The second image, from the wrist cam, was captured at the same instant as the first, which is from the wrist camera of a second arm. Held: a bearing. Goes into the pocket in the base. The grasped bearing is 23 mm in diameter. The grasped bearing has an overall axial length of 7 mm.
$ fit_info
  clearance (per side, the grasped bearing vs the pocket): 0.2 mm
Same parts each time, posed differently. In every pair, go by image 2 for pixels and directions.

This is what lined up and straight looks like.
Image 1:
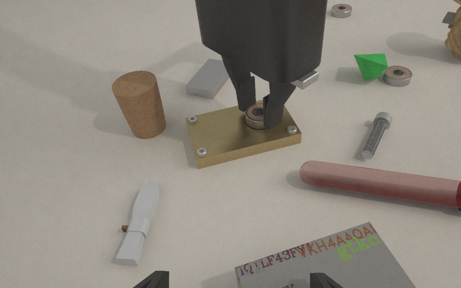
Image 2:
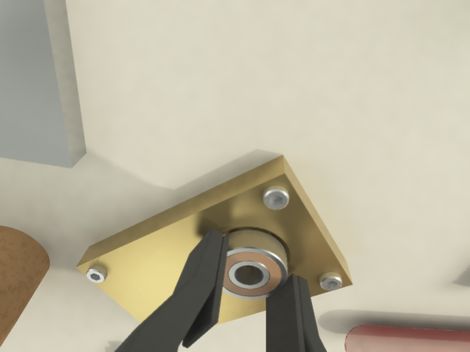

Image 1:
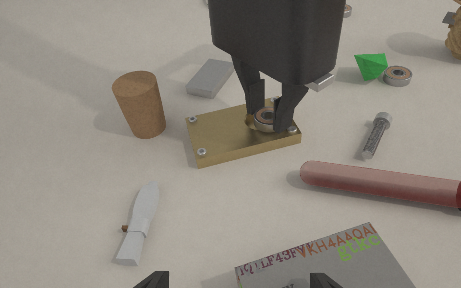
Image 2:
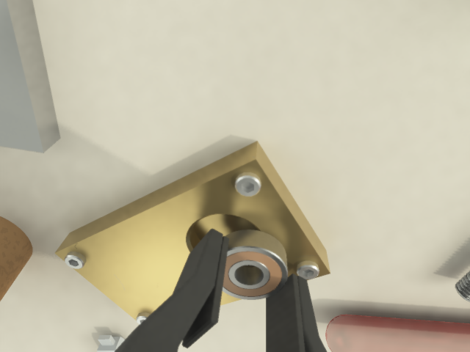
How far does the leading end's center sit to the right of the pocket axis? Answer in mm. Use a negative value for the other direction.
8.0

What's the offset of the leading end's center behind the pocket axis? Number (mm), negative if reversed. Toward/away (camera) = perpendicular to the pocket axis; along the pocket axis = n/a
3.4

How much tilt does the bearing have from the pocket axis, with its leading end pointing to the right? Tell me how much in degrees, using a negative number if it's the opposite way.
-1

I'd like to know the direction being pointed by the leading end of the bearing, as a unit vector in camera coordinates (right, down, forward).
[0.07, -0.52, 0.85]

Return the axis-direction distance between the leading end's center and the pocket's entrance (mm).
1.0 mm
